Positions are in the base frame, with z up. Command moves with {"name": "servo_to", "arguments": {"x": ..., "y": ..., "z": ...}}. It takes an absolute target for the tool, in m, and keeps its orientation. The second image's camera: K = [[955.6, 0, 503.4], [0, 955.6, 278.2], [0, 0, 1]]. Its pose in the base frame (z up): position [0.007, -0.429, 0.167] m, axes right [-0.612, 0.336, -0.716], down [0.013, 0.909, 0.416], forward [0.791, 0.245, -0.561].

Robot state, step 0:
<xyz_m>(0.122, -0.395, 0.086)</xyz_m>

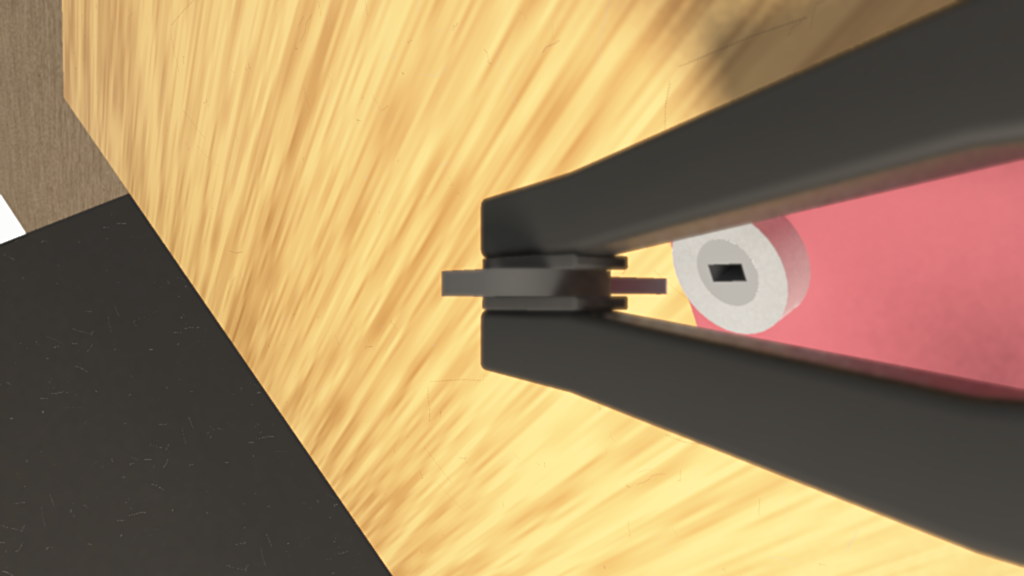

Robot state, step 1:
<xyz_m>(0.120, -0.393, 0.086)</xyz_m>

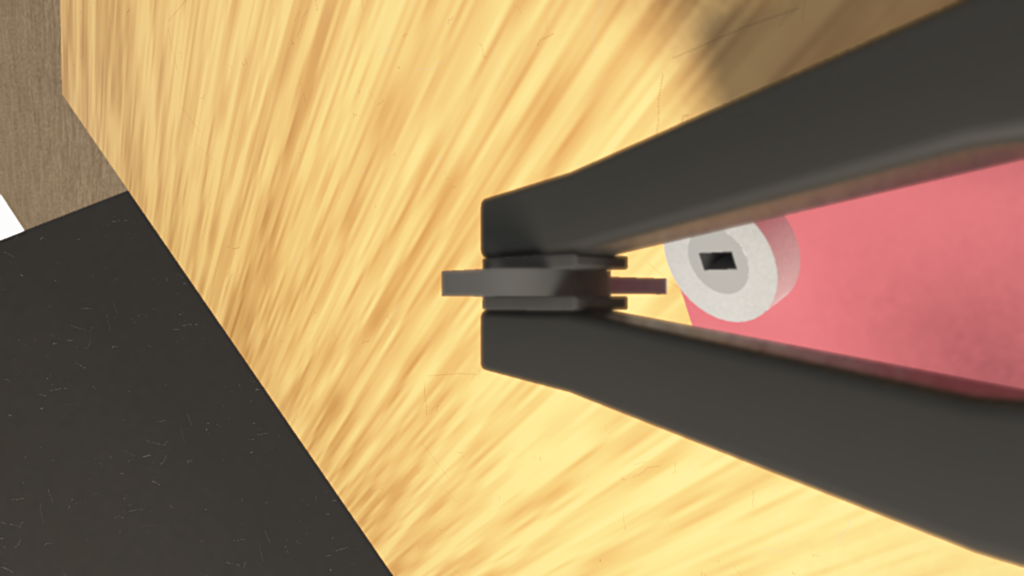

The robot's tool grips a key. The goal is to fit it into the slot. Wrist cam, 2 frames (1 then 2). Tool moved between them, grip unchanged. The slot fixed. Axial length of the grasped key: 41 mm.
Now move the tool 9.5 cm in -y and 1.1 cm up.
{"name": "servo_to", "arguments": {"x": 0.120, "y": -0.488, "z": 0.097}}

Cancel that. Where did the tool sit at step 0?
(0.122, -0.395, 0.086)

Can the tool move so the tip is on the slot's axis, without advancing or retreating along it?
{"name": "servo_to", "arguments": {"x": 0.118, "y": -0.392, "z": 0.086}}
